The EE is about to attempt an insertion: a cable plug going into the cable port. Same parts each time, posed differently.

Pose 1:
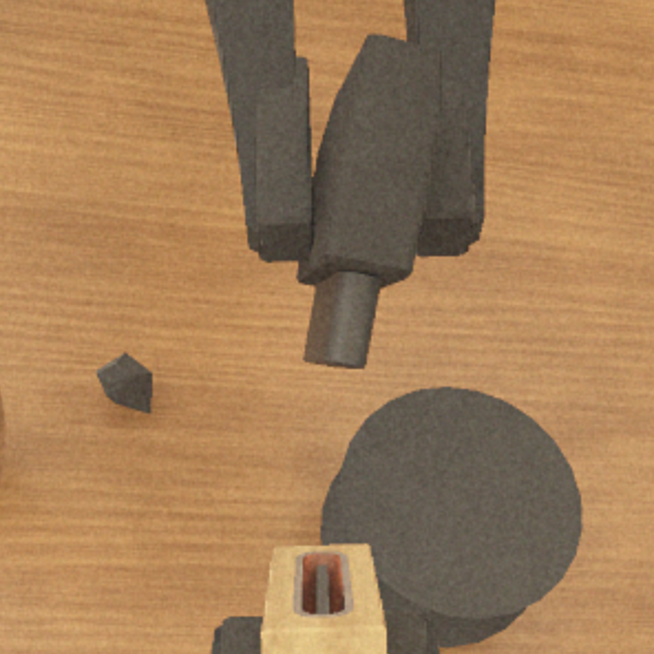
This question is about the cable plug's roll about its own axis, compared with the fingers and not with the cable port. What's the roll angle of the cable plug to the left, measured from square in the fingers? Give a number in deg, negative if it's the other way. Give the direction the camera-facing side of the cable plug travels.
-7
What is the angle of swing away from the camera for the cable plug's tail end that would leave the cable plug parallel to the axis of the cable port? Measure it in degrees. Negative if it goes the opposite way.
-6
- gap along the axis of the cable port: 25.9 mm

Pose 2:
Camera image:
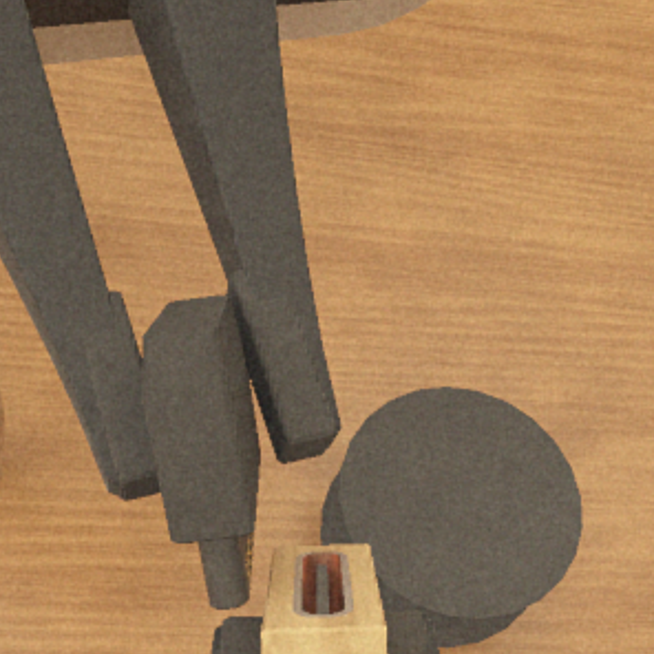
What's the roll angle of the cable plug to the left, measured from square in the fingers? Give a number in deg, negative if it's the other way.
19
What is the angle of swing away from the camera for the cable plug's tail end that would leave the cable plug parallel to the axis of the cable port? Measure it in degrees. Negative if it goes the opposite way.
6
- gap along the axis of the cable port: 1.9 mm

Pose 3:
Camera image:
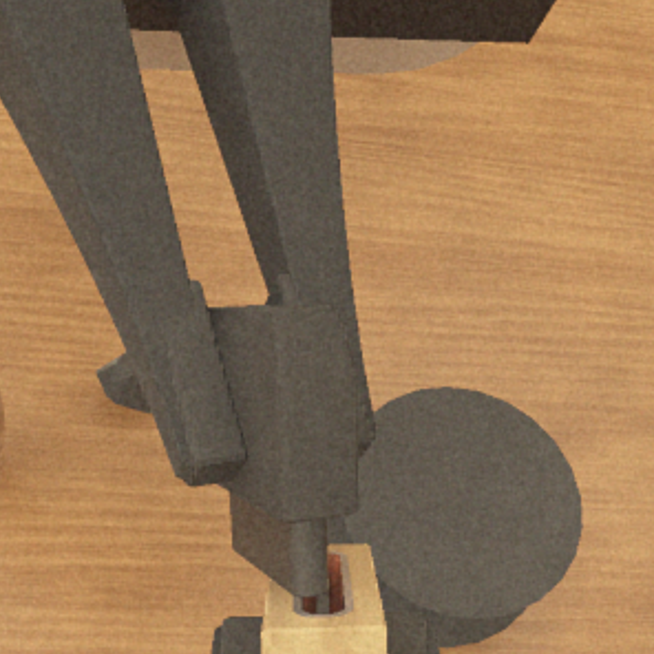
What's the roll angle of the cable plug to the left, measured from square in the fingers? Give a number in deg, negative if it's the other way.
0
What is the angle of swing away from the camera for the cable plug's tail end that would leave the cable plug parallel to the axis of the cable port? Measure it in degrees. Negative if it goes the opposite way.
0
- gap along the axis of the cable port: 1.8 mm

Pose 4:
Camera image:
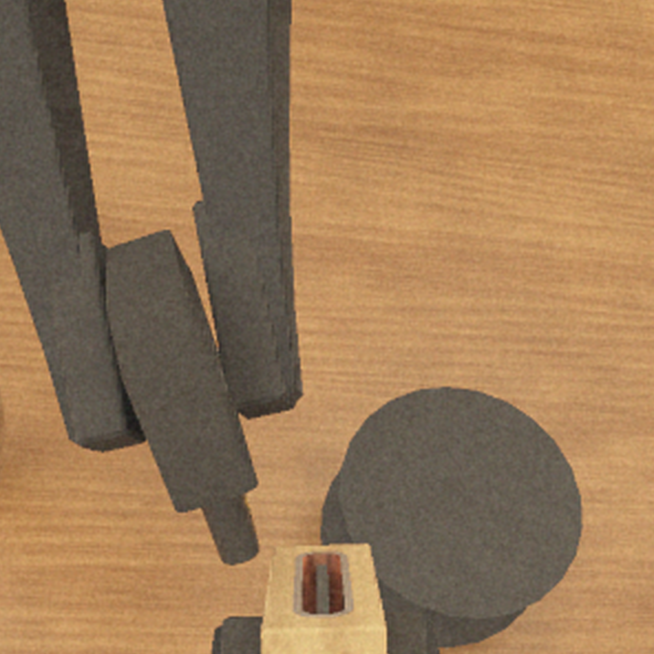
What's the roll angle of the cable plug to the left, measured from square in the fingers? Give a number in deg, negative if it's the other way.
-13
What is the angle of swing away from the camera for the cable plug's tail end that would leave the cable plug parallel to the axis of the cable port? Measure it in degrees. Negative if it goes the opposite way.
16
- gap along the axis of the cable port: 8.8 mm
